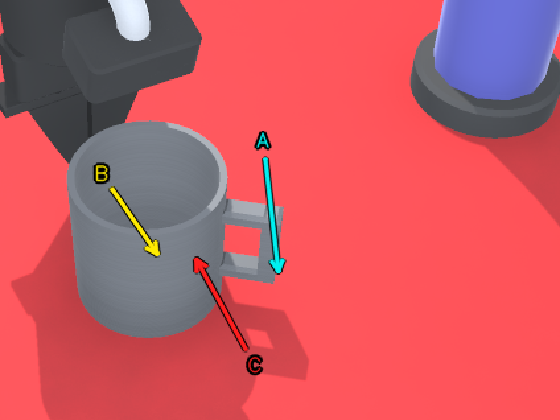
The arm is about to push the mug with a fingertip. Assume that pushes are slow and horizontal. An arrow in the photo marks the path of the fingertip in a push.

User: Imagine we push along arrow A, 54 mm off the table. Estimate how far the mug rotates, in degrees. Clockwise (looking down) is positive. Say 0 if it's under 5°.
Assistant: 32
